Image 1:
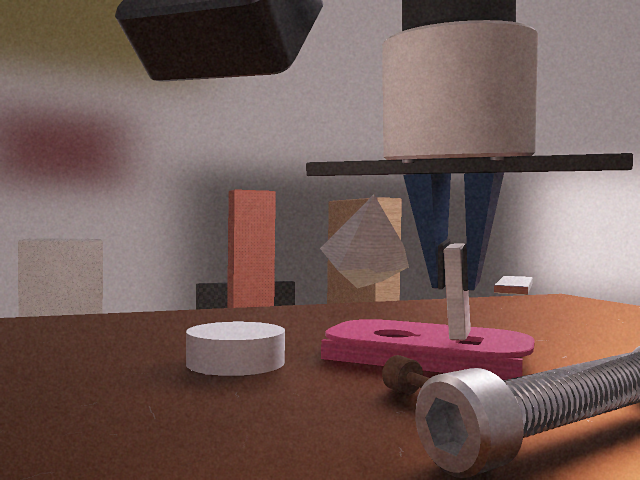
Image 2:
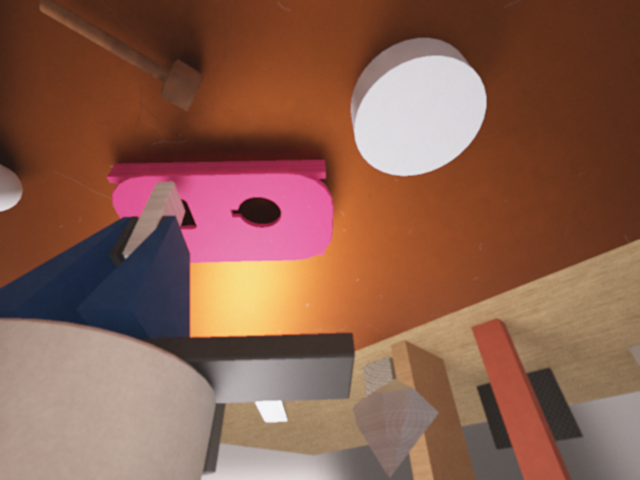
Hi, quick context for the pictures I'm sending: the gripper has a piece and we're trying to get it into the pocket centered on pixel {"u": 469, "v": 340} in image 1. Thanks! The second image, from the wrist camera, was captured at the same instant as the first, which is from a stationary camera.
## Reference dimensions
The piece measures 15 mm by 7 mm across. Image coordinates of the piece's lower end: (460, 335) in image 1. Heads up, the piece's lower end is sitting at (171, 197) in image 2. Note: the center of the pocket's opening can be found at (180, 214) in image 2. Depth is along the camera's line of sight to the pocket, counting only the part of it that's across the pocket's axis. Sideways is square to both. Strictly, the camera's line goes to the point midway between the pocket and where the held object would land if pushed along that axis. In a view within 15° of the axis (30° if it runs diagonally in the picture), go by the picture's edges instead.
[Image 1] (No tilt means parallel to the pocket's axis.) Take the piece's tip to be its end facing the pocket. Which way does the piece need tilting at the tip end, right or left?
Left
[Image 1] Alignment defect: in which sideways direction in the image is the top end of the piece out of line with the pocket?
Left
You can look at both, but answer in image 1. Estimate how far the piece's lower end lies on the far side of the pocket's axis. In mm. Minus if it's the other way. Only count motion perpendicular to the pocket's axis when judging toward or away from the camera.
-13.6
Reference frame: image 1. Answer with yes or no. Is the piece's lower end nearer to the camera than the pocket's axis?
yes
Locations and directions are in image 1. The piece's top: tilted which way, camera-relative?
Toward the camera.
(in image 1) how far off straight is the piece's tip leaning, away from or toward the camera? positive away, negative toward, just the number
+5°
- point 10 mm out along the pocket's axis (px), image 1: (470, 317)
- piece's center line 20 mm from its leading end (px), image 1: (457, 289)
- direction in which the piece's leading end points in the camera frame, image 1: [0.08, 0.99, 0.10]
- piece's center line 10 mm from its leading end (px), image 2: (165, 212)
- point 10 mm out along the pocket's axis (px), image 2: (174, 231)
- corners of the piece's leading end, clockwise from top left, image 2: (158, 182), (173, 182), (183, 210), (169, 210)
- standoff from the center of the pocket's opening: 4.2 mm
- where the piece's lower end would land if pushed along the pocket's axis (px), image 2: (174, 189)
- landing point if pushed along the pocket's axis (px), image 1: (459, 345)
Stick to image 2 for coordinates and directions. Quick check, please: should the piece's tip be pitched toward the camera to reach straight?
Yes
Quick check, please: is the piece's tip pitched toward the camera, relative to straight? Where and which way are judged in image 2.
No
